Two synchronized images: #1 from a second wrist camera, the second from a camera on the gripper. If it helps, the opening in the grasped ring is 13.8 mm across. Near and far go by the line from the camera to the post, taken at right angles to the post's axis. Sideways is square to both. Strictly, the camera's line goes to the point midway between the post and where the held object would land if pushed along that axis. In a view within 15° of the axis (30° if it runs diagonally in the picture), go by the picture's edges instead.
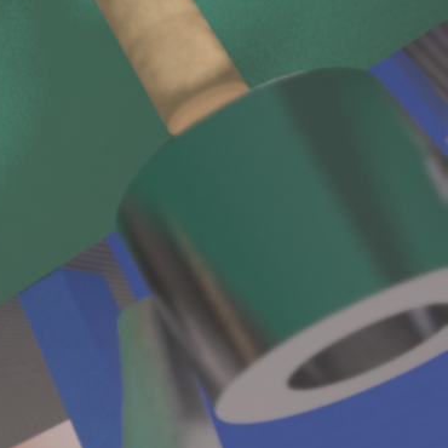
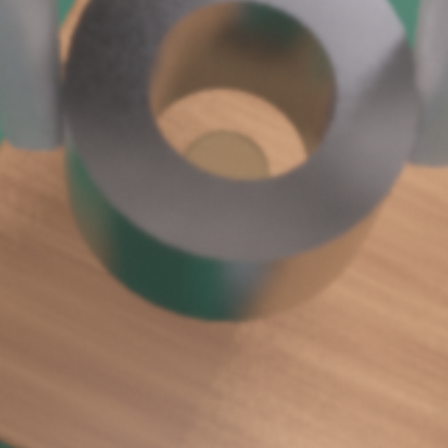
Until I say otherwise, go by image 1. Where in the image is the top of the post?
[210, 114]

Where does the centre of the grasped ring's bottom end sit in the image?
[246, 169]

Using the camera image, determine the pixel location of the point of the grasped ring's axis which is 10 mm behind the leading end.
[305, 256]

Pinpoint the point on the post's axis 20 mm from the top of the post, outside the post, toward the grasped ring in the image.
[320, 299]

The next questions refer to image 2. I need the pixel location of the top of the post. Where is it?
[224, 173]

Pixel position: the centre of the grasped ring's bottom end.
[224, 169]

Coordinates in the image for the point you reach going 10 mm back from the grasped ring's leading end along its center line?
[234, 130]

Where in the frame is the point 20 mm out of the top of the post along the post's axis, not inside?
[224, 118]

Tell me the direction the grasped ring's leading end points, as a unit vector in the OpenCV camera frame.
[-0.18, 0.24, 0.95]

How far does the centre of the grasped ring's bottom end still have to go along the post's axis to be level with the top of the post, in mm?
6.2 mm

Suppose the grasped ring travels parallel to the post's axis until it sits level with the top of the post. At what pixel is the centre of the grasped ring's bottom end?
[224, 184]

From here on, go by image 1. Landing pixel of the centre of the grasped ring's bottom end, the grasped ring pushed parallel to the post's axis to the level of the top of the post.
[214, 116]

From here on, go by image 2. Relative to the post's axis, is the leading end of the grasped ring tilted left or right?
left

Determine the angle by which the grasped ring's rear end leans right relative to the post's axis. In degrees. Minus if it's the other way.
+4

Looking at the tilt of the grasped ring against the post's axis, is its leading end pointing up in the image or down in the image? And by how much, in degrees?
6° down

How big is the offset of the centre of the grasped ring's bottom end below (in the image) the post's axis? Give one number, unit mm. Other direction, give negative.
+0.9

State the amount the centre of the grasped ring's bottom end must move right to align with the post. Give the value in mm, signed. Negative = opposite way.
0.0
